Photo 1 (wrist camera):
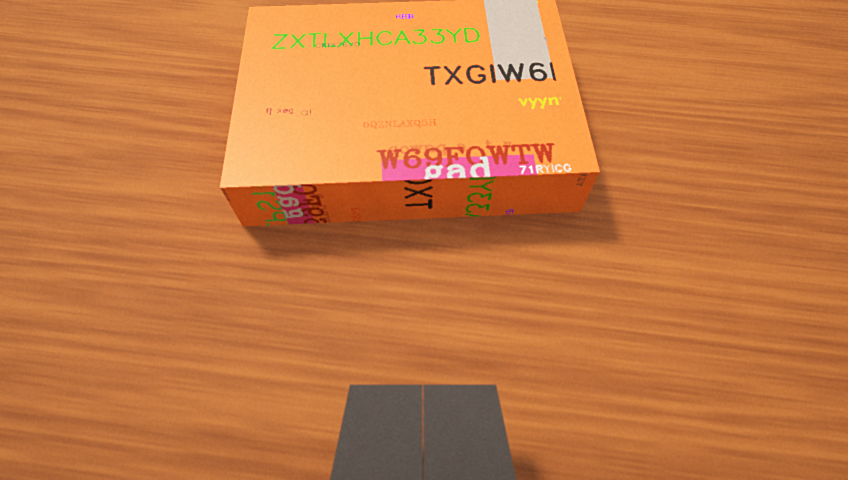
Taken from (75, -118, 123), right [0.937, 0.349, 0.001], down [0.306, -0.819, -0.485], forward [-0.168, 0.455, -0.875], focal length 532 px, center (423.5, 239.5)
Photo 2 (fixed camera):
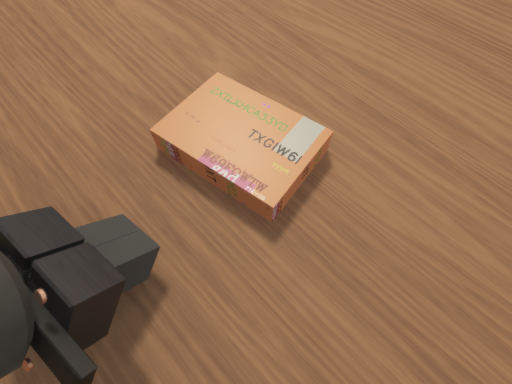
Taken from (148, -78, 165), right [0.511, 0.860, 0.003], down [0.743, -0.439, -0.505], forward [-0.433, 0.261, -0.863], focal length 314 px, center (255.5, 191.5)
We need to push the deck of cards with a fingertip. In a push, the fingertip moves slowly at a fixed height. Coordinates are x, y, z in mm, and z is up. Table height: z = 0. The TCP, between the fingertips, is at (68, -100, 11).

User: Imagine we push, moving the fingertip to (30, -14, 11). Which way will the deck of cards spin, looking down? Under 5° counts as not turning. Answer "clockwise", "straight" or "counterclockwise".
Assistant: straight

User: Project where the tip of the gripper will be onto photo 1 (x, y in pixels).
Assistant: (406, 84)

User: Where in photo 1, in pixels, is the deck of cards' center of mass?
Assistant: (407, 104)

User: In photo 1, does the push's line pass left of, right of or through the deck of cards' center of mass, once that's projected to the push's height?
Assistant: Through it
